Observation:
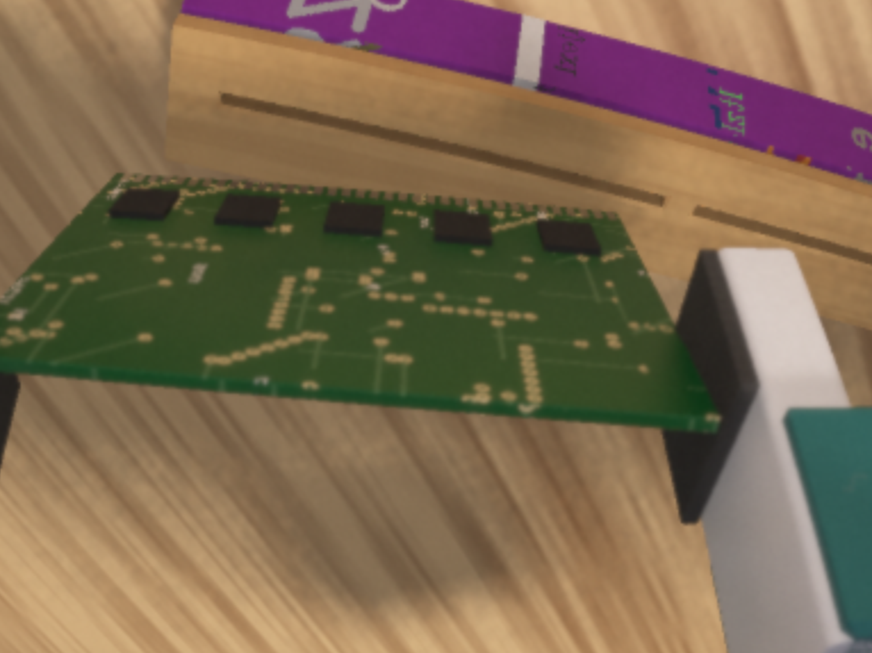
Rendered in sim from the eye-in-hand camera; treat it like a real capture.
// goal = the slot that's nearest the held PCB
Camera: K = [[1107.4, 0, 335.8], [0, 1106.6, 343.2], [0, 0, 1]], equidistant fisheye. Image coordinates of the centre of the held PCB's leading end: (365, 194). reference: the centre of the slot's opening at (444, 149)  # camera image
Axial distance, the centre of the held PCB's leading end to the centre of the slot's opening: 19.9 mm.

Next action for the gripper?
Swing the held PCB's rear end 2 deg to the left and 22 deg further from the camera, pivoting on its leading end. Roll it 8 deg clockwise, as seen from its rear end. Shift the held PCB 10.4 mm to the right and 3.5 mm further from the camera. Then guide it straight in.
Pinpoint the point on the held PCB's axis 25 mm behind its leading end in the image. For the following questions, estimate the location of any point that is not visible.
(354, 253)
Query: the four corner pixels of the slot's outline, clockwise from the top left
(226, 95), (660, 197), (656, 207), (225, 106)
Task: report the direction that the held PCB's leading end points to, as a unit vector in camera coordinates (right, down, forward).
[0.08, -0.41, 0.91]
